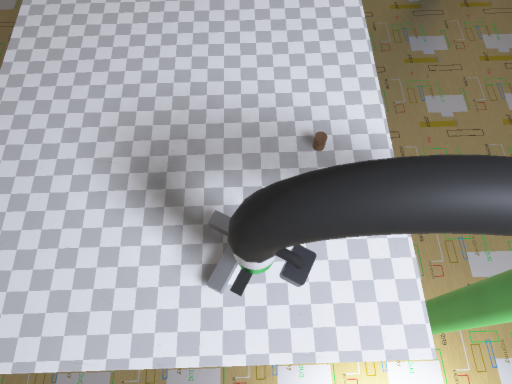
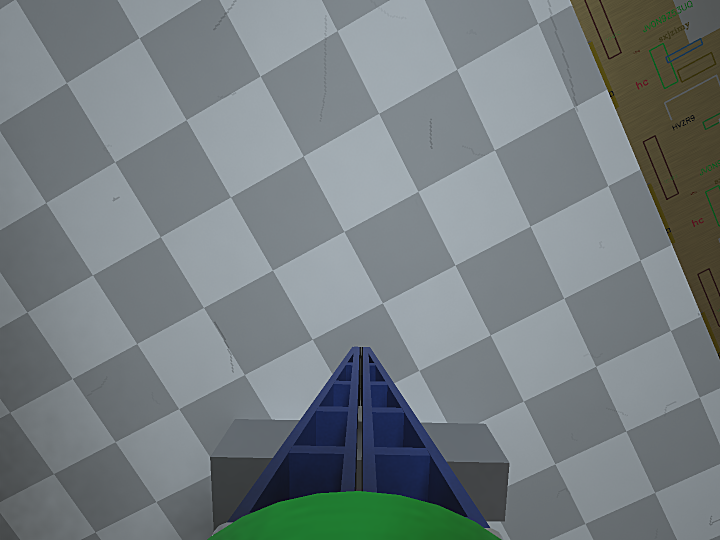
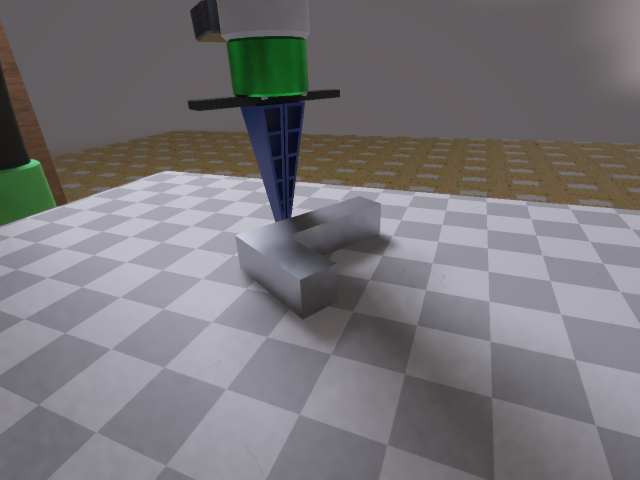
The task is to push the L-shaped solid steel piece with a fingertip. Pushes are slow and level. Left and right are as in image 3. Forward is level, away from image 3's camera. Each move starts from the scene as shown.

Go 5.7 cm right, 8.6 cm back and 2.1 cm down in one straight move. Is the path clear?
No

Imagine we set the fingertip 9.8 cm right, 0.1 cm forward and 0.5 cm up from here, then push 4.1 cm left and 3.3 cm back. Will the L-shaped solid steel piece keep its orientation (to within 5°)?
Yes

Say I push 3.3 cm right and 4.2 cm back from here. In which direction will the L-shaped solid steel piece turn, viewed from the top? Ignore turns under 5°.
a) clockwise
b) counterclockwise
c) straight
a

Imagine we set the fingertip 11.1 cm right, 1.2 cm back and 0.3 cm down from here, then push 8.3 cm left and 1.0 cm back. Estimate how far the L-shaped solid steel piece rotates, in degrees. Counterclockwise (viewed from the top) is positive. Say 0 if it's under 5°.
31

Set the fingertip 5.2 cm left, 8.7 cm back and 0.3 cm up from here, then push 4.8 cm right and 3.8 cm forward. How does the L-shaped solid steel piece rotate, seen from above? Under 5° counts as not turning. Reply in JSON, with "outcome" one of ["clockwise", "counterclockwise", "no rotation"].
{"outcome": "clockwise"}

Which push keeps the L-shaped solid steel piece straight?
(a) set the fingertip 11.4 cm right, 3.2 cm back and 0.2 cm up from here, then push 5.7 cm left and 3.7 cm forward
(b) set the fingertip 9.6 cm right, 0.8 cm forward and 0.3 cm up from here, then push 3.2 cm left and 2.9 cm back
(b)

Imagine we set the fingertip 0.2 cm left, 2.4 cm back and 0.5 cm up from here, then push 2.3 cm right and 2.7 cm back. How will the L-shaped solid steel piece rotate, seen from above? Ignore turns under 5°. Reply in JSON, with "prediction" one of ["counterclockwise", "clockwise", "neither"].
{"prediction": "neither"}

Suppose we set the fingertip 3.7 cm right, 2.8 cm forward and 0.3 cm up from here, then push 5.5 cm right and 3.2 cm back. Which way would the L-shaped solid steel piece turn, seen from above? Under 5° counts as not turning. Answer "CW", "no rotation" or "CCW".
CW

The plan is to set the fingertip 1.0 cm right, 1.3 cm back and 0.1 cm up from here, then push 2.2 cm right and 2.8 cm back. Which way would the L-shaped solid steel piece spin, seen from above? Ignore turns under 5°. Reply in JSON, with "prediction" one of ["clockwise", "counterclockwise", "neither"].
{"prediction": "clockwise"}

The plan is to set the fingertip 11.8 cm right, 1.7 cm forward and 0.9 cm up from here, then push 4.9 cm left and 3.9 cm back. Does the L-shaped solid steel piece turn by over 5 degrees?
No.

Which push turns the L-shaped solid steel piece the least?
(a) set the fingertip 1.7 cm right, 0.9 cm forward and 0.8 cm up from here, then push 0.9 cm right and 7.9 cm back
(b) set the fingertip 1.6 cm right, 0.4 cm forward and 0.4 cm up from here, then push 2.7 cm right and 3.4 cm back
(a)

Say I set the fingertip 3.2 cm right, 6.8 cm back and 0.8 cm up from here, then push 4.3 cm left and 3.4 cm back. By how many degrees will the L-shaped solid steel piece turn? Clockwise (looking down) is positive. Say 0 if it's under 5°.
8

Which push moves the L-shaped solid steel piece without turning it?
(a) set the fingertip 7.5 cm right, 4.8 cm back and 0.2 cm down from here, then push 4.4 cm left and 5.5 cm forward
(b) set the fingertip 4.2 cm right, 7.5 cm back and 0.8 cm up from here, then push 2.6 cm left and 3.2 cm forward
(b)

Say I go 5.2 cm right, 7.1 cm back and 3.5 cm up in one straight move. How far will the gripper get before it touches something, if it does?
About 3.0 cm
